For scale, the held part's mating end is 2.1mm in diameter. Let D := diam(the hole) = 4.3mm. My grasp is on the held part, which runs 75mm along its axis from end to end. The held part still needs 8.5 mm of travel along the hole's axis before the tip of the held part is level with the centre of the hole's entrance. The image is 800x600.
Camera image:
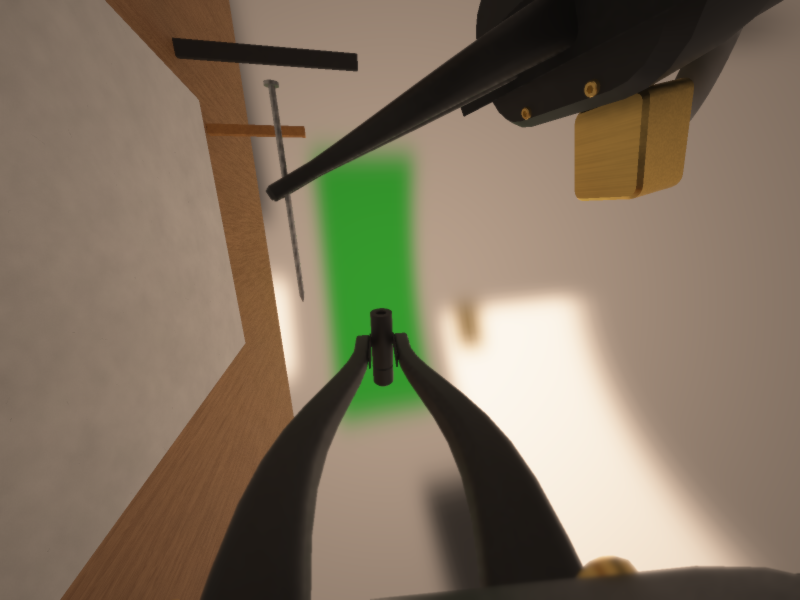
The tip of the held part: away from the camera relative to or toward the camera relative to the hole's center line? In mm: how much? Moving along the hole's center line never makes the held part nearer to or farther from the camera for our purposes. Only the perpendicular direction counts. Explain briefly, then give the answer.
Tip at (303, 301), hole at (381, 312)
Gap along the axis ≈ 8.5 mm
Pushed straight in, it lands at (305, 320)
Its miss has a component of 0.7 px toward the camera
Scale that way ≈ 0.91 px/mm
Offset = 0.7 / 0.91 = 0.8 mm
Answer: toward, 0.8 mm
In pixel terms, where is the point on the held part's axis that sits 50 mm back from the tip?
(283, 170)
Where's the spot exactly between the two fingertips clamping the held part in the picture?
(271, 195)
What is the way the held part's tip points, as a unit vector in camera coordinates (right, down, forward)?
[0.02, 0.93, 0.38]
